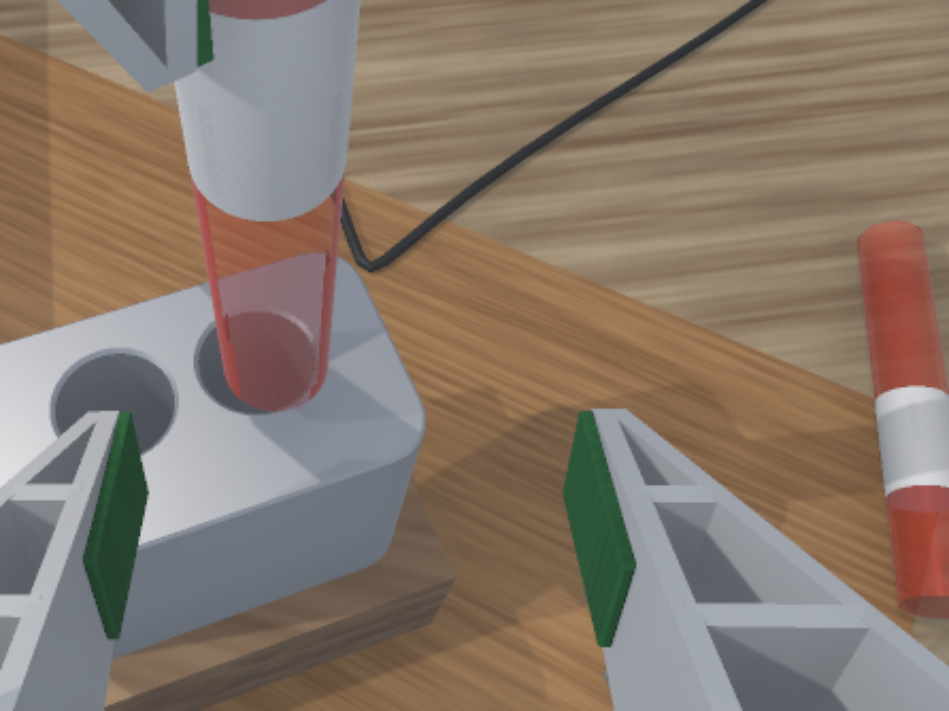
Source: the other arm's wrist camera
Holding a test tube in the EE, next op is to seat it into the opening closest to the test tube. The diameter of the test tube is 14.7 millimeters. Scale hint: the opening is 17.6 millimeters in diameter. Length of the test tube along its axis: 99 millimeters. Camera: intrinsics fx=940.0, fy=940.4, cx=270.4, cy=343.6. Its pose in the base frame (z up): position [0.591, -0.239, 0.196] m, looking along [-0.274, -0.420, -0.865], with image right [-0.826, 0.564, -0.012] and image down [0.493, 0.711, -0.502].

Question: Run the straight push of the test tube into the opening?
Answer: No. Tilt the test tube's top 5° away from the camera, pivoting on its tip. Move the test tube 3 mm left and 5 mm away from the camera. Then slide it straight in.
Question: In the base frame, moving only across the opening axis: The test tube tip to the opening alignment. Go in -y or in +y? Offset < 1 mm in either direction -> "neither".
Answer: -y
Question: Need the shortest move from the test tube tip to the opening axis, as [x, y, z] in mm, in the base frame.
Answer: [-0.3, -5.6, 0.0]
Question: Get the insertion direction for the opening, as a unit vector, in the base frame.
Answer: [0.00, 0.00, -1.00]
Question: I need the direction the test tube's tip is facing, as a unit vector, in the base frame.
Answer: [-0.06, -0.07, -1.00]
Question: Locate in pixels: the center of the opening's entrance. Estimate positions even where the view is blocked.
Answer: [256, 358]
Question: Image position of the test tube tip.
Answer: [275, 365]
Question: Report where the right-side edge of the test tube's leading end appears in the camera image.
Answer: [322, 363]
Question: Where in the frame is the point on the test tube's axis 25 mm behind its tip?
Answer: [272, 280]
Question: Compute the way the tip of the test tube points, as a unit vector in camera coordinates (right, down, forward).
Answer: [0.02, 0.42, 0.91]
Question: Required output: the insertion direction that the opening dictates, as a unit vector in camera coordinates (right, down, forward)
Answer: [0.01, 0.50, 0.86]
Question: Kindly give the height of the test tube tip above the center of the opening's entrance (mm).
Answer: 7
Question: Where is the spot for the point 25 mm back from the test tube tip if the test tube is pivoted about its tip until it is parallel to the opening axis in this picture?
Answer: [274, 263]
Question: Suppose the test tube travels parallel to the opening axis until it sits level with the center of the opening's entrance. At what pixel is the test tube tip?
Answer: [276, 387]
